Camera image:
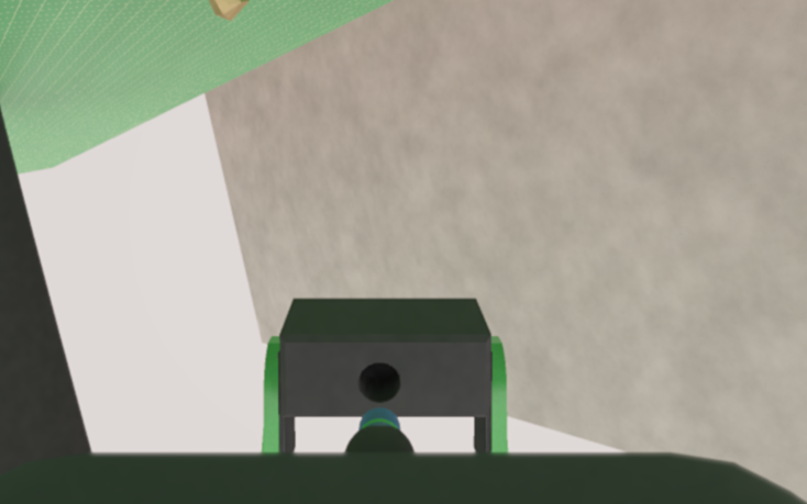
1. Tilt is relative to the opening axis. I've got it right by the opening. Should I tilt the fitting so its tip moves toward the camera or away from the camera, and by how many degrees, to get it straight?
Tip toward the camera, 11°
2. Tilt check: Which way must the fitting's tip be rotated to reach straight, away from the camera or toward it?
The tip must be rotated 11° toward the camera.
